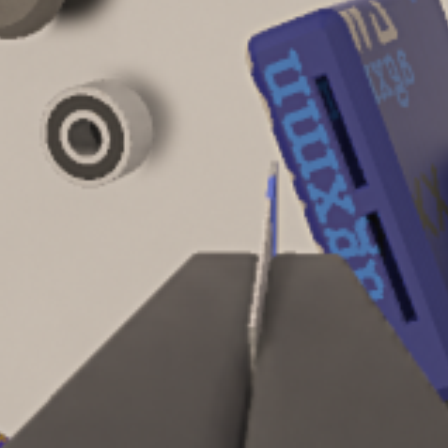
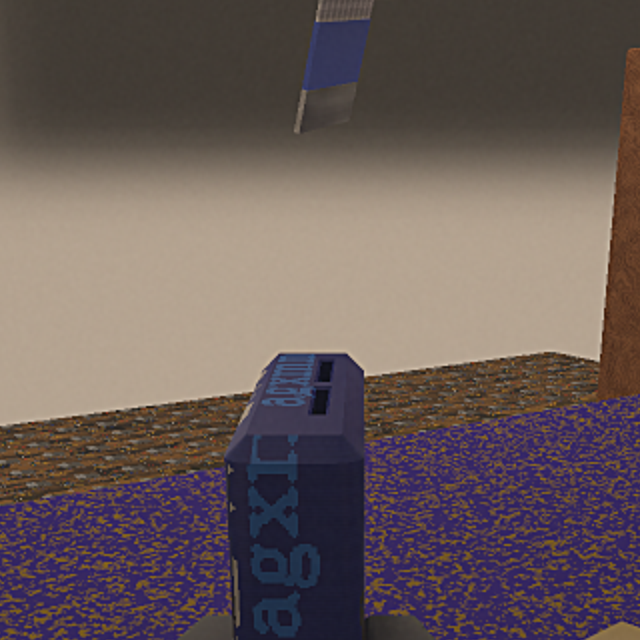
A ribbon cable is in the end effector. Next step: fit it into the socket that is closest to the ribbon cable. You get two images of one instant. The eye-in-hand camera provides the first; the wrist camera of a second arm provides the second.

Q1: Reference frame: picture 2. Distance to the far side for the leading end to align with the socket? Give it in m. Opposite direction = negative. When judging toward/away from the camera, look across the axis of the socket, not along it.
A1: 0.004
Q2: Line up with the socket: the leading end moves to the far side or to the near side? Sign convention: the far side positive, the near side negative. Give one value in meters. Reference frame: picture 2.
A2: 0.004
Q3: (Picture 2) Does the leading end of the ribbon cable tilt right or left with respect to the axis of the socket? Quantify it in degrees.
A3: Left, 12.6 deg
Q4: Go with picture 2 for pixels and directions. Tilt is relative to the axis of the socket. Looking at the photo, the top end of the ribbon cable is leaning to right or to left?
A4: right
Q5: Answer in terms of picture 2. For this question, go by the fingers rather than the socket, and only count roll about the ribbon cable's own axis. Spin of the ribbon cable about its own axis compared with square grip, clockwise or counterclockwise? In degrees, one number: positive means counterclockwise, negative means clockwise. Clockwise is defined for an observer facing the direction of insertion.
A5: 0.0
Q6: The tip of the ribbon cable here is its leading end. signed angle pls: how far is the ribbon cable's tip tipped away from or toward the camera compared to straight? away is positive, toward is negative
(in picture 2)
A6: +14.1°
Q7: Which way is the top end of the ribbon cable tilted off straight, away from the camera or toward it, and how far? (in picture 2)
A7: Toward the camera, 14.1 degrees
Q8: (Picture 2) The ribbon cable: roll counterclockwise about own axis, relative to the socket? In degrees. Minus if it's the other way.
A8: -23.0
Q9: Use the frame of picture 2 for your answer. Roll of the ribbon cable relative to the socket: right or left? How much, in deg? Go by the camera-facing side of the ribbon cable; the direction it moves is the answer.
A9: Left, 23.0 deg
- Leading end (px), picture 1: [274, 222]
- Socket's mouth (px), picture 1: [340, 133]
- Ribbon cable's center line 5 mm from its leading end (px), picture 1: [272, 242]
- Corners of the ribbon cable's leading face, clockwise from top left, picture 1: [270, 160], [277, 160], [278, 281], [272, 281]
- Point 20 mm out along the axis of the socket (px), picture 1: [278, 169]
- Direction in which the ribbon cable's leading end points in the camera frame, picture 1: [0.01, -0.36, 0.93]
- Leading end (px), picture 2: [322, 126]
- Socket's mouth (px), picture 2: [325, 369]
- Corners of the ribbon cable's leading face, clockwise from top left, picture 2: [294, 132], [344, 119], [349, 120], [298, 133]
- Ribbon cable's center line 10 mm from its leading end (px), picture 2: [343, 20]
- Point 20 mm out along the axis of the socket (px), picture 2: [322, 186]
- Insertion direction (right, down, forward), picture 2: [0.00, 0.93, 0.38]
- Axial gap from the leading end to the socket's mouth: 0.026 m
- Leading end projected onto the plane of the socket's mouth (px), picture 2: [326, 376]
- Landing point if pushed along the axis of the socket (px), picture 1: [355, 167]
